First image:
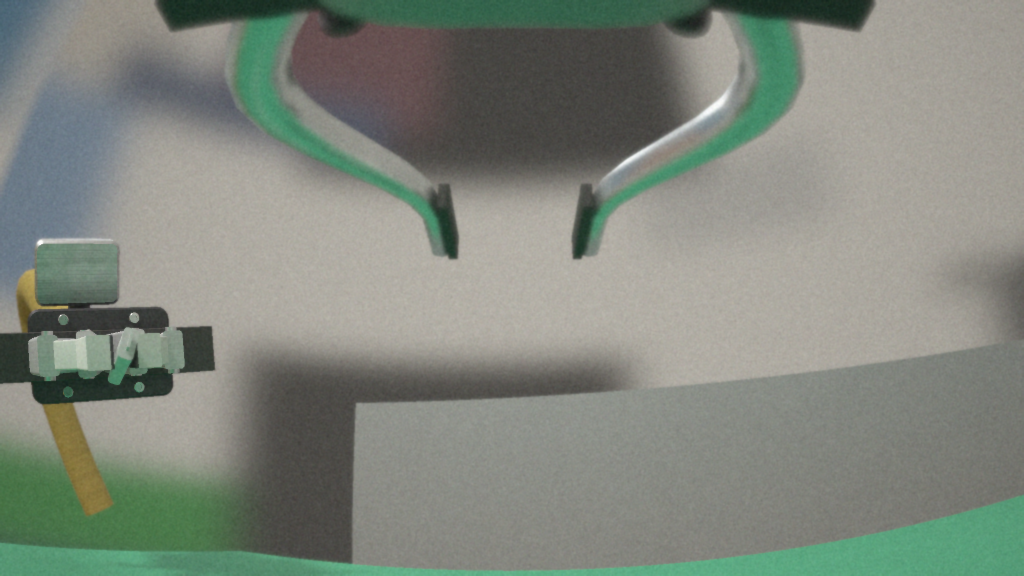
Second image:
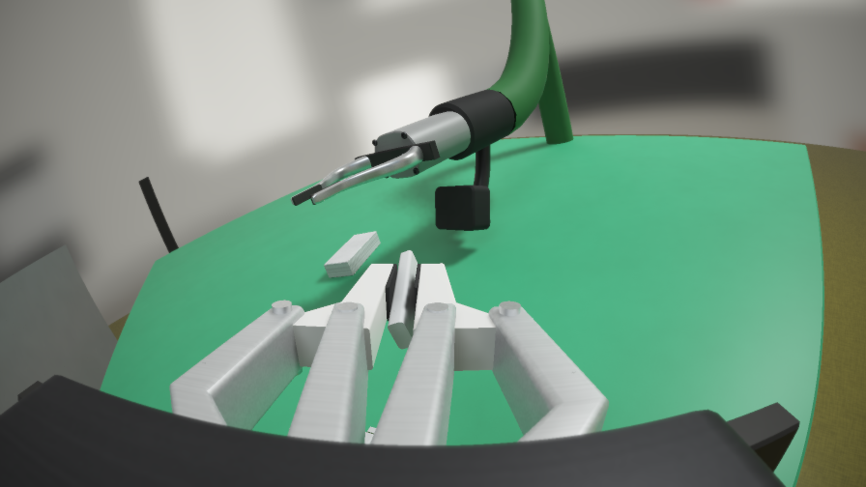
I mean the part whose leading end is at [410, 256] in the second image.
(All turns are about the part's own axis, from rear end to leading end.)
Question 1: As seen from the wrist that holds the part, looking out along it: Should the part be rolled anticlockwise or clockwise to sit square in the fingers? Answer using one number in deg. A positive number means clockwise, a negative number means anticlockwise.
21

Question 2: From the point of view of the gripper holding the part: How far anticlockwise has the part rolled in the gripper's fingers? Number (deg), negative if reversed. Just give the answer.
21
